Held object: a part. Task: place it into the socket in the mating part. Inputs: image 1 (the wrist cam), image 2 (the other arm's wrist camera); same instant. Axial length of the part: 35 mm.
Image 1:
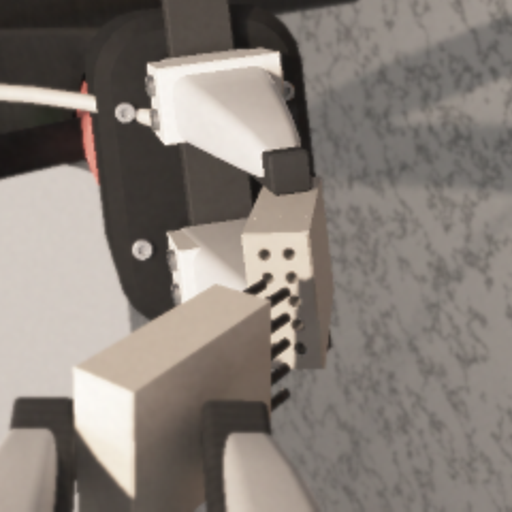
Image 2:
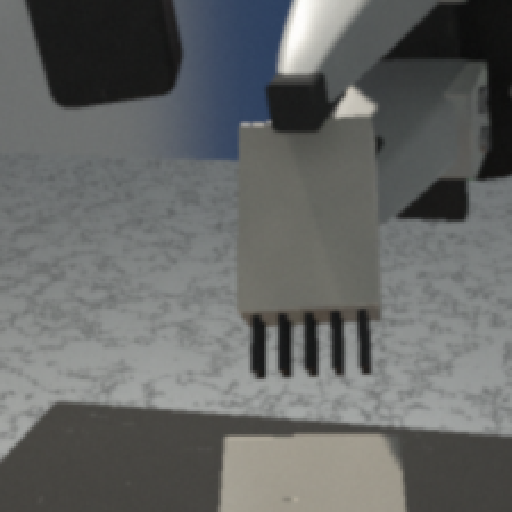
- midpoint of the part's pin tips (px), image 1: [274, 338]
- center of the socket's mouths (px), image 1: [282, 302]
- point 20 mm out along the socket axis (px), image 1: [267, 362]
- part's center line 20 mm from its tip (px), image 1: [186, 403]
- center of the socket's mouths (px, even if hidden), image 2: [312, 457]
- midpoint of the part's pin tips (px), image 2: [311, 372]
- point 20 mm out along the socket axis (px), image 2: [310, 328]
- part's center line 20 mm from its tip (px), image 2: [309, 228]
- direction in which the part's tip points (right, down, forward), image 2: [0.01, 0.93, -0.37]
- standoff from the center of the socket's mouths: 12.6 mm
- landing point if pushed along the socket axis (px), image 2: [312, 457]
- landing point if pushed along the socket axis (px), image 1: [283, 302]
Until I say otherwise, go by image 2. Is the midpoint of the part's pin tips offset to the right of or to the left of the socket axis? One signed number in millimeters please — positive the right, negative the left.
0.1
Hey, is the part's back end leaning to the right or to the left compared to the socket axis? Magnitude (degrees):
0°
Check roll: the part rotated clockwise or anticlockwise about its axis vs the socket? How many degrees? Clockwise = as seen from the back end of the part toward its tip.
8° clockwise
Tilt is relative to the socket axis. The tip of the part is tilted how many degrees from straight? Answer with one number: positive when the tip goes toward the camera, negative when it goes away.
-25°
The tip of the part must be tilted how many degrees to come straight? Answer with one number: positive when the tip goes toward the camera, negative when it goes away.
+25°
